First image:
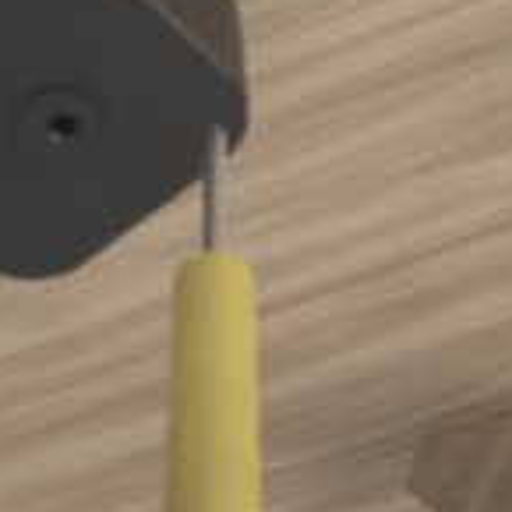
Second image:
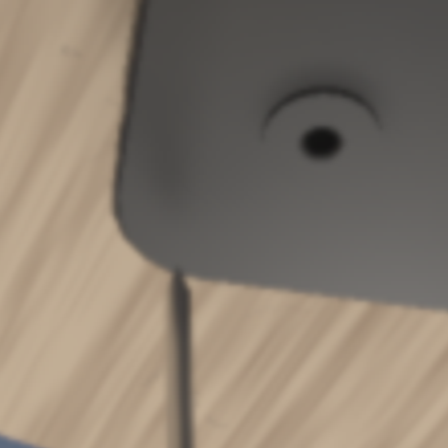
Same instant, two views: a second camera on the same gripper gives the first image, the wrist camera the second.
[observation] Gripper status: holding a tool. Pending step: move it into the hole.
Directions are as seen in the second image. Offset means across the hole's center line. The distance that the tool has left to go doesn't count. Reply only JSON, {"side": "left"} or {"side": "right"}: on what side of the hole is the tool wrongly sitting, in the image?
{"side": "left"}

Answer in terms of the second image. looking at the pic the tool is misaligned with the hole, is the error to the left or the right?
to the left

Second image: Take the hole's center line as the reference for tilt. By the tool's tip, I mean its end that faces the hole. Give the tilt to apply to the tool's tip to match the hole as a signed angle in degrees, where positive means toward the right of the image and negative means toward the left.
+3°

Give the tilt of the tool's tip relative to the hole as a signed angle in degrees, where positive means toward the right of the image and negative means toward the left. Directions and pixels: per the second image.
-3°

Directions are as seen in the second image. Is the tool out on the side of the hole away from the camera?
Yes

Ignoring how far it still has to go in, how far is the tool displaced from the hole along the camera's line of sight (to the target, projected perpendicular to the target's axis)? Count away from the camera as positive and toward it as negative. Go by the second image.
+14.1 mm
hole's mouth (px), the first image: (62, 127)
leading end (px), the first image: (215, 122)
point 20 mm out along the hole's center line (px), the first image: (54, 219)
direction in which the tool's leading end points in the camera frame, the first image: [0.09, -0.54, 0.84]
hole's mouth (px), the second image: (321, 143)
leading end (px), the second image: (177, 267)
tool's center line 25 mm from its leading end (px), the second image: (180, 438)
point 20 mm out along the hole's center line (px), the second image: (325, 275)
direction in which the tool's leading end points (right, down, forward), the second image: [0.05, -0.72, 0.70]
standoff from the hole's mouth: 2.3 mm
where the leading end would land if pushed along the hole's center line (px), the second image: (178, 253)
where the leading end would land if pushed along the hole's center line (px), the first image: (215, 112)

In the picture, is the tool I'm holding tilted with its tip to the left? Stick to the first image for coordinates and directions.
No

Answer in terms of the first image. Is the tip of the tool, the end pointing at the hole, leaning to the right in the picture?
Yes

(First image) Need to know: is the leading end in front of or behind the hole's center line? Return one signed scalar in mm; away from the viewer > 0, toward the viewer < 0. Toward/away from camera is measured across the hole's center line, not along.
-2.7

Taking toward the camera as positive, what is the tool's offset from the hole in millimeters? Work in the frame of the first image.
2.7 mm

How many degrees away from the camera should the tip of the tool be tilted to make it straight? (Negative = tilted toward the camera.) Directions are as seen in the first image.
-2°

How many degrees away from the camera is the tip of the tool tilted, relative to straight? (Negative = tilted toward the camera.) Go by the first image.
2°
